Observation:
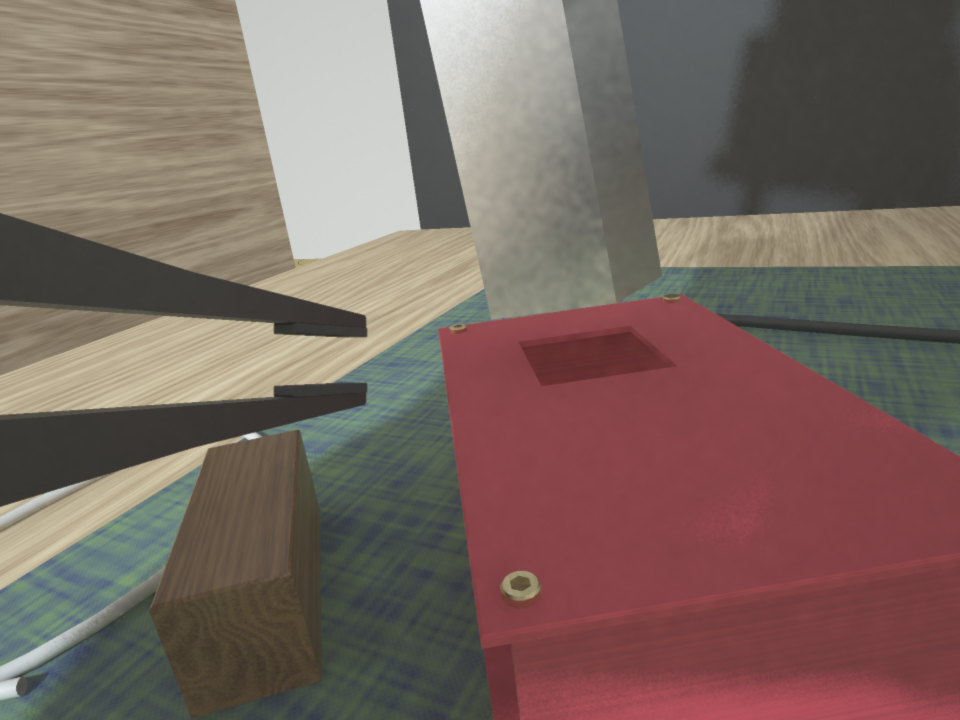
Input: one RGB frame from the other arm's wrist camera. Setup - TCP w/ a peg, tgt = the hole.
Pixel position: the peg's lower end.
(578, 297)

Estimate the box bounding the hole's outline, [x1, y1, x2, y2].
[518, 325, 677, 386]

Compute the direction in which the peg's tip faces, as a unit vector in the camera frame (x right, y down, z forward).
[0.22, 0.96, 0.20]

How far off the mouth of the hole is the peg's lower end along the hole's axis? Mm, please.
13.8 mm

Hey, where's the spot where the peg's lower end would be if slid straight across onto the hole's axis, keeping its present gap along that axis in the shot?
(587, 295)

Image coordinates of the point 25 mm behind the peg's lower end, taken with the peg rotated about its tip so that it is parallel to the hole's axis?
(572, 181)

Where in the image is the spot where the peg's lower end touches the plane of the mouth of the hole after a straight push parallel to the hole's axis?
(582, 355)

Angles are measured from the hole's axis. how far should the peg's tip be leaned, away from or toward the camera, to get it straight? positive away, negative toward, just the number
+8°

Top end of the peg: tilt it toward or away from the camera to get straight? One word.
toward

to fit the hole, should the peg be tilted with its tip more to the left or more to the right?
left

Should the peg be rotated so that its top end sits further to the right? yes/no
yes

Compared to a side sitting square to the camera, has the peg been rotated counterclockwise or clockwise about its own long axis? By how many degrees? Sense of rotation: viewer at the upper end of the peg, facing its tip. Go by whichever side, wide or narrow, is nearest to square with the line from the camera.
26° clockwise

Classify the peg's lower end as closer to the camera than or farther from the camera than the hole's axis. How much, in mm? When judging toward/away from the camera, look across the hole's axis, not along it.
1.3 mm closer
